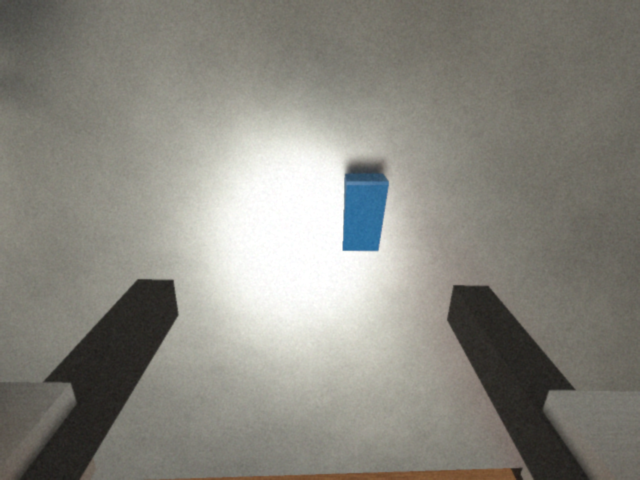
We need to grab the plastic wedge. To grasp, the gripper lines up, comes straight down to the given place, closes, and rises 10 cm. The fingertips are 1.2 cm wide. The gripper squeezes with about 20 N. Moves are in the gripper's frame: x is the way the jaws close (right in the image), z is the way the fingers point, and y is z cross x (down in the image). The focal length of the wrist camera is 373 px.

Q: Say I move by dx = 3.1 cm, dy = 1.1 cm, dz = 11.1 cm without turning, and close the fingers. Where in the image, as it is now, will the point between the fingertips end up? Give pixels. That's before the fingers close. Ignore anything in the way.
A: (368, 215)

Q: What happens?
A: The fingers miss it, and close on air.
